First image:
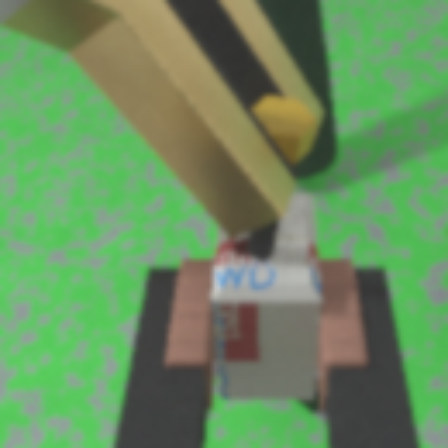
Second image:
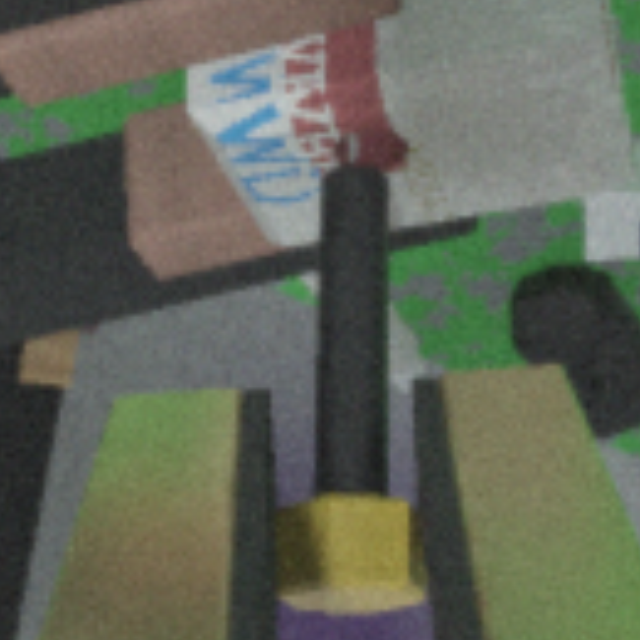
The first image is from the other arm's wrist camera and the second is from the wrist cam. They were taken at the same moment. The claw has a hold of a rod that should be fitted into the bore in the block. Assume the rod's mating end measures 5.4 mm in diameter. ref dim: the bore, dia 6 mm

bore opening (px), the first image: (247, 247)
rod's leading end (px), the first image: (260, 252)
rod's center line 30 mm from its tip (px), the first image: (281, 128)
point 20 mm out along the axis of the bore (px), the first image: (245, 164)
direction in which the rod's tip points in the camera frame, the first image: [-0.12, 0.63, 0.76]
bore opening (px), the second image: (371, 150)
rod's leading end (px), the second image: (354, 176)
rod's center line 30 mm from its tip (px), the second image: (350, 559)
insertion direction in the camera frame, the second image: [-0.08, -0.83, 0.55]
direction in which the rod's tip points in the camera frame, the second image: [-0.03, -0.90, 0.44]
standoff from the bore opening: 0.5 mm
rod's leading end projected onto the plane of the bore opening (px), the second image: (354, 171)
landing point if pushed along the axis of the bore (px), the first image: (260, 254)
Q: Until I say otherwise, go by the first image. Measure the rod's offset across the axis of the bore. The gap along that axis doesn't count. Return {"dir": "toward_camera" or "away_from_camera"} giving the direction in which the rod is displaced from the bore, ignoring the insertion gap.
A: {"dir": "toward_camera"}
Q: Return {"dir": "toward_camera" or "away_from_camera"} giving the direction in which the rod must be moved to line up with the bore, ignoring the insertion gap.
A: {"dir": "away_from_camera"}
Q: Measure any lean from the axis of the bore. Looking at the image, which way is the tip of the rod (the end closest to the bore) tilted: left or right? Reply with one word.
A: left
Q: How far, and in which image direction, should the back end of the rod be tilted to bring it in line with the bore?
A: 7.0° to the left
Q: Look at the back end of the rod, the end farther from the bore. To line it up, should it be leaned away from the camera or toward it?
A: Away
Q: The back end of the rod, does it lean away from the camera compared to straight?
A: No
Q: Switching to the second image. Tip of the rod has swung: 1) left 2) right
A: 2
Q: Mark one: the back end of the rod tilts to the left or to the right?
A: left
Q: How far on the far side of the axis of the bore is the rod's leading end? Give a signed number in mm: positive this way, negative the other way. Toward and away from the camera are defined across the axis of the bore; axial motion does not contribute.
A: 2.9
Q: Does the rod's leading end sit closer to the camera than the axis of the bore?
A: no
